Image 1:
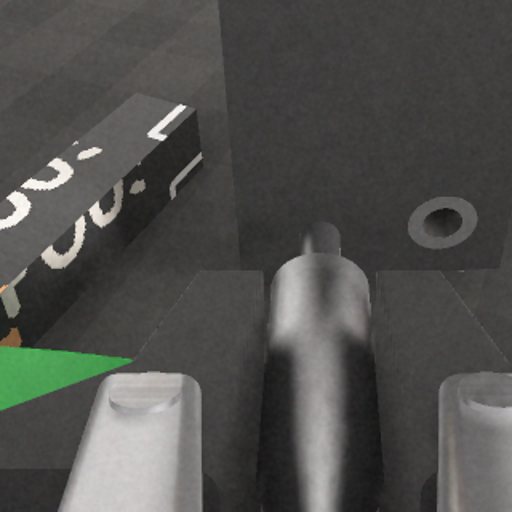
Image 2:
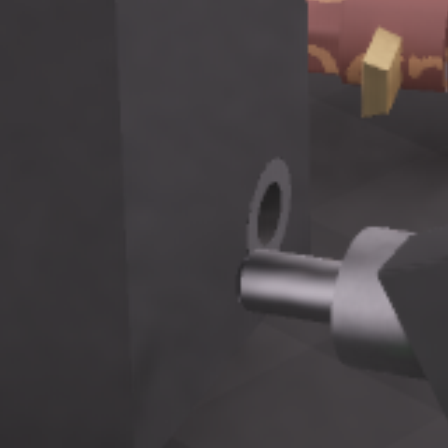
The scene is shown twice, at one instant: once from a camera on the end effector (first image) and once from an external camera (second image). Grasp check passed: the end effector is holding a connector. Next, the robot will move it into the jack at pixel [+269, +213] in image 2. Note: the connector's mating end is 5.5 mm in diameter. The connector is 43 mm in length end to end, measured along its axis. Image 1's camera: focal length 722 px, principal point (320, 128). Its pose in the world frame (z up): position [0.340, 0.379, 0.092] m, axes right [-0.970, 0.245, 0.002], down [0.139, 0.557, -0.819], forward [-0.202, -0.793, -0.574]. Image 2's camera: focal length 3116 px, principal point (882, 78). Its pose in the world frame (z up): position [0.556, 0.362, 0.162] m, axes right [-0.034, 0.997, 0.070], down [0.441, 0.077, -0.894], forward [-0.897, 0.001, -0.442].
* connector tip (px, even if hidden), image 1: (319, 233)
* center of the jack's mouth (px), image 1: (442, 223)
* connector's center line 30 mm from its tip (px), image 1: (319, 422)
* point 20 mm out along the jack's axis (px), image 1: (475, 330)
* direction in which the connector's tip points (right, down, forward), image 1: [0.00, -0.53, 0.85]
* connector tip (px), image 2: (246, 278)
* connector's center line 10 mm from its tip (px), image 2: (351, 295)
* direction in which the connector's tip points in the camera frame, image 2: [-0.96, -0.13, 0.24]
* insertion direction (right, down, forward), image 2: [-0.98, -0.15, 0.16]
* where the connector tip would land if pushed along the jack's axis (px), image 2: (186, 268)
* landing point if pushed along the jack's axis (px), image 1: (317, 206)

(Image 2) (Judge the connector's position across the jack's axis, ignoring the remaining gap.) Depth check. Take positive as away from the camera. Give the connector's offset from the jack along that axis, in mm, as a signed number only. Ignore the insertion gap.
-18.4

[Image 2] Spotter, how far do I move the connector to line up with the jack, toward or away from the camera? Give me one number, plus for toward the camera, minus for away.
-18.4 mm

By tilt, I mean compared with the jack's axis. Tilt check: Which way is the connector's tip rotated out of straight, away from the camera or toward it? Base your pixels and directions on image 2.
The tip is rotated 5° away from the camera.

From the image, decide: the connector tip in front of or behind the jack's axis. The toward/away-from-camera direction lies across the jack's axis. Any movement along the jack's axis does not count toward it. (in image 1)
in front

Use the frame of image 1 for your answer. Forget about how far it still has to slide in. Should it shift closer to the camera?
No
